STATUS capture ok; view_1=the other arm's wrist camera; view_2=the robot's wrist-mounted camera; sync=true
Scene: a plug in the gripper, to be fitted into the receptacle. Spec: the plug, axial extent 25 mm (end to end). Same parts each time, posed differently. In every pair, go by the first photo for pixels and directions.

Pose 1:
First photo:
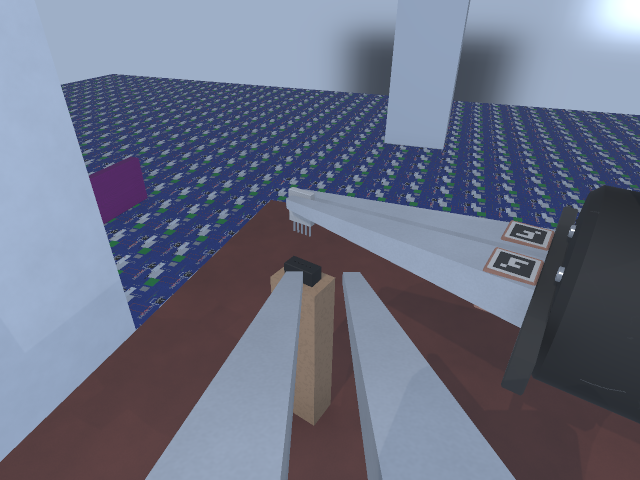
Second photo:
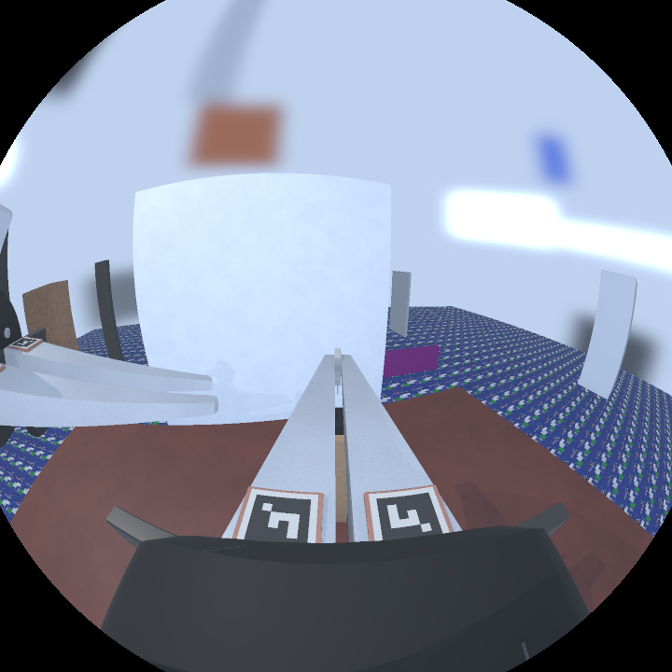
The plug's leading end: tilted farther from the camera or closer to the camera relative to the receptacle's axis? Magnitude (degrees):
0°
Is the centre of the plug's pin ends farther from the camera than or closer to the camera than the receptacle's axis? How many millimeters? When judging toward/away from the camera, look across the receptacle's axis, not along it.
0 mm
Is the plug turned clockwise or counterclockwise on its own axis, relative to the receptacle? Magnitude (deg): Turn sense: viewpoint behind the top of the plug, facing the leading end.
0°
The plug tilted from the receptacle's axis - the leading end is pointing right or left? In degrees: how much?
0°
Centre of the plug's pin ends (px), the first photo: (302, 233)
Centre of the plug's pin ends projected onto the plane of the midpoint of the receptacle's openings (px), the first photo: (302, 264)
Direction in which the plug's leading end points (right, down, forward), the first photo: [-0.01, 0.86, 0.52]

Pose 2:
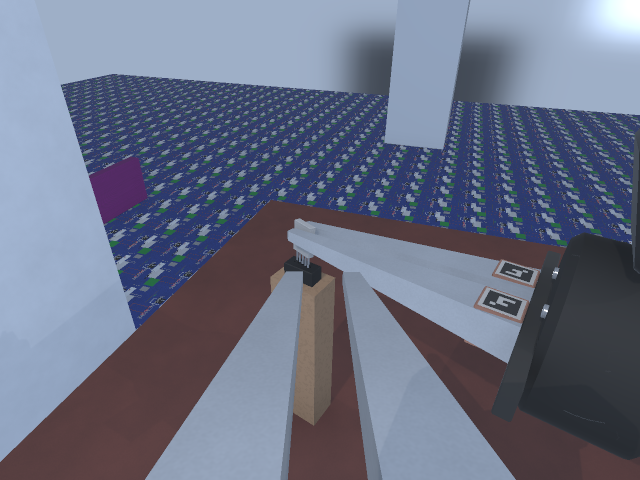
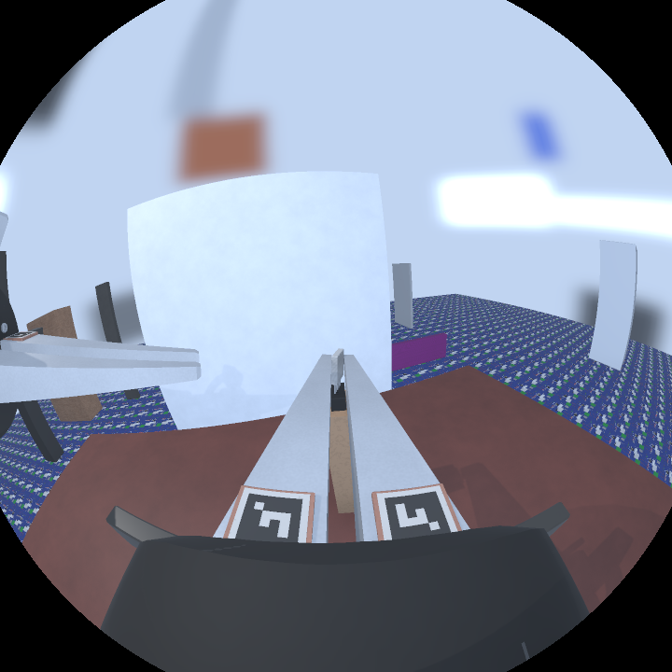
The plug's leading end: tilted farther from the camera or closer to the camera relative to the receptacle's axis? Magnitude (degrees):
5° closer
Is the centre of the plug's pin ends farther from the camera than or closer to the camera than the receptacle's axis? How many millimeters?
0 mm
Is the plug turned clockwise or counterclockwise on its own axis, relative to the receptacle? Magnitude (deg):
17° clockwise
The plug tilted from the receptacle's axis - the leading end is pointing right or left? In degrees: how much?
4° left
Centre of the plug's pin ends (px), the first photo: (302, 263)
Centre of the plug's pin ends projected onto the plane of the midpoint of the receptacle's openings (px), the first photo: (302, 264)
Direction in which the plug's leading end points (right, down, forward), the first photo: [-0.07, 0.89, 0.44]
